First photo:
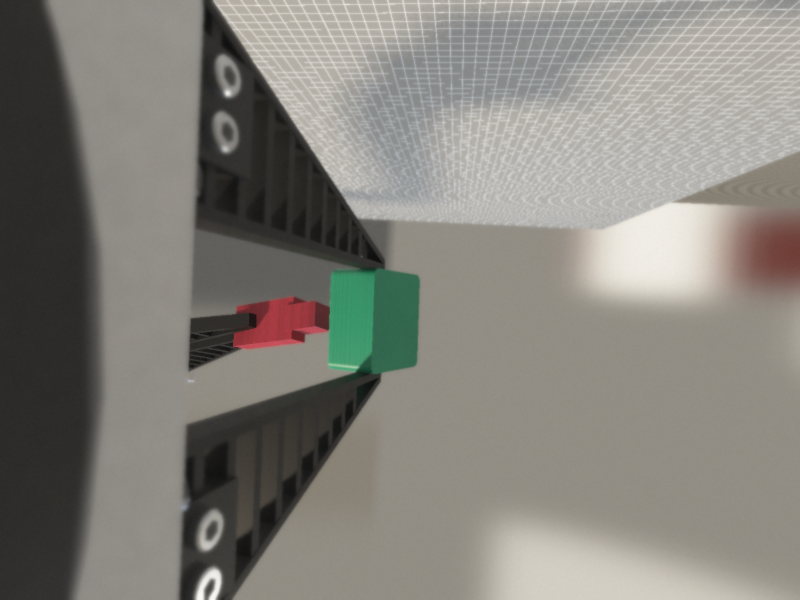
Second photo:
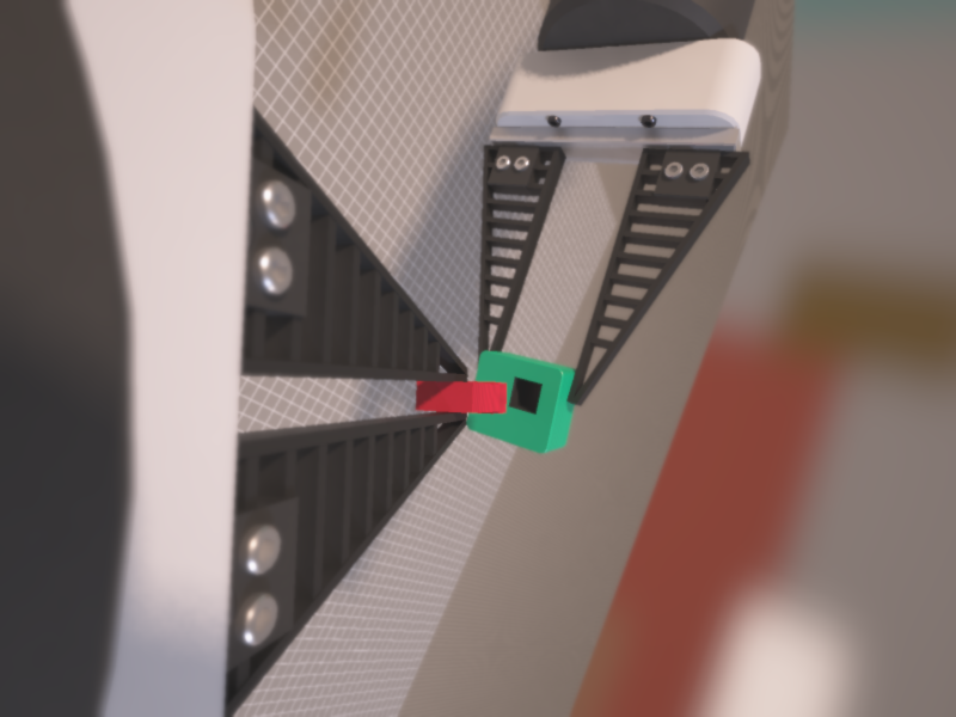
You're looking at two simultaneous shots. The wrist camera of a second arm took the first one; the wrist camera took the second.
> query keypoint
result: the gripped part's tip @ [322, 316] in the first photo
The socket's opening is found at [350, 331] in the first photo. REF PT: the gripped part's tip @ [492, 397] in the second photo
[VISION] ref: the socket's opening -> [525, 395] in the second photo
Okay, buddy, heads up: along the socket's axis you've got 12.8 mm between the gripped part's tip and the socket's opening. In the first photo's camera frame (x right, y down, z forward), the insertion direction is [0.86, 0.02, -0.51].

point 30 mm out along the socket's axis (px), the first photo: [282, 327]
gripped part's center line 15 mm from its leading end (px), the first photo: [287, 321]
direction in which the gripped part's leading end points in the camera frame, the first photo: [0.89, -0.13, -0.43]
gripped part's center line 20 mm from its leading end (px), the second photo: [468, 397]
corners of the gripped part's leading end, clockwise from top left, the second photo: [480, 383], [506, 384], [505, 412], [479, 410]
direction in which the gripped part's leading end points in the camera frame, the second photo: [0.35, 0.07, 0.93]
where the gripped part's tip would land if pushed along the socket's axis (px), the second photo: [512, 396]
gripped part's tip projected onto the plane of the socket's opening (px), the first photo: [353, 317]
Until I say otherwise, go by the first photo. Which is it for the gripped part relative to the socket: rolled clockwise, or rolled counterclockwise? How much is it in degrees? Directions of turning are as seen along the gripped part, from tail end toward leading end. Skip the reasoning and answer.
12° counterclockwise
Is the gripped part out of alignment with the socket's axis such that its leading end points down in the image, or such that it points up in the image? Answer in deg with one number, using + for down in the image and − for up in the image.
-9
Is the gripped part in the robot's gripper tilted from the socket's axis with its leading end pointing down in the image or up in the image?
up
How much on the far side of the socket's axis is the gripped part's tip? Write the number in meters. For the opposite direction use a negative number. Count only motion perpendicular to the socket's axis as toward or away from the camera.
0.001
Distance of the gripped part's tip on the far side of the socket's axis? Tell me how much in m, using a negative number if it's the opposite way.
0.001
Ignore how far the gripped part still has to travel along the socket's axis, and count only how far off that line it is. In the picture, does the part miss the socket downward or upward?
It misses upward in the picture.
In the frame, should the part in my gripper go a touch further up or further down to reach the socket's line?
down
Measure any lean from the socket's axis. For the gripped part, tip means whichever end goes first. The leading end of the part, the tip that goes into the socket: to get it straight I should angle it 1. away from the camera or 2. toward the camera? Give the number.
2
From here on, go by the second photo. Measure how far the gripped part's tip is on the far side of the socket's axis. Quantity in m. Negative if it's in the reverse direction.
0.005
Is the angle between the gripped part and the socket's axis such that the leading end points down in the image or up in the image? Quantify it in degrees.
2° down
